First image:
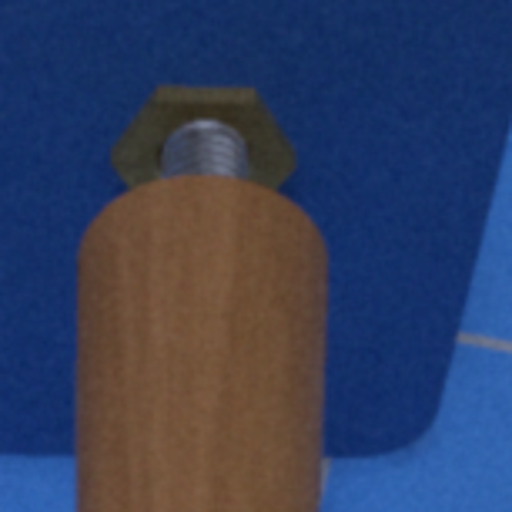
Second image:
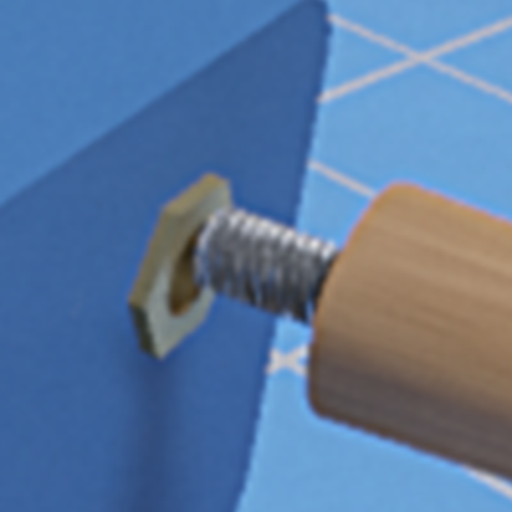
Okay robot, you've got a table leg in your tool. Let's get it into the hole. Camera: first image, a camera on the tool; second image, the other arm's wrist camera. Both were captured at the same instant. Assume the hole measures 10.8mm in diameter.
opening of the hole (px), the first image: (203, 165)
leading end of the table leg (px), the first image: (205, 152)
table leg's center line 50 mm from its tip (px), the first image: (197, 506)
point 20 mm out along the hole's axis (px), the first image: (205, 297)
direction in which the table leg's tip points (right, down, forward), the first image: [0.02, -0.85, 0.52]
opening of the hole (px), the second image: (193, 269)
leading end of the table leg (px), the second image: (213, 246)
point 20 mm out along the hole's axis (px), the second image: (354, 333)
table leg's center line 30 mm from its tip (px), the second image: (464, 337)
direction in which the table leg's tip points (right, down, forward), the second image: [-0.80, -0.32, 0.51]
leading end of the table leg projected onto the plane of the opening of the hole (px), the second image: (197, 240)
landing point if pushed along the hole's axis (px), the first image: (205, 140)
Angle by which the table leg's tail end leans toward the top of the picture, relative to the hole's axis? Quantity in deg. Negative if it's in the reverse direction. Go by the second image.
1
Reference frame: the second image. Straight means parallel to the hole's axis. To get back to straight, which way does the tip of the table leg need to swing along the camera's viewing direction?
Toward the camera
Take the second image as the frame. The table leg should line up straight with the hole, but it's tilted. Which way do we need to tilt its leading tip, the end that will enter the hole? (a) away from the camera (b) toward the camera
b
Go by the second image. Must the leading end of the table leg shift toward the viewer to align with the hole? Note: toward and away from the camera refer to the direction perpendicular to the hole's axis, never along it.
no
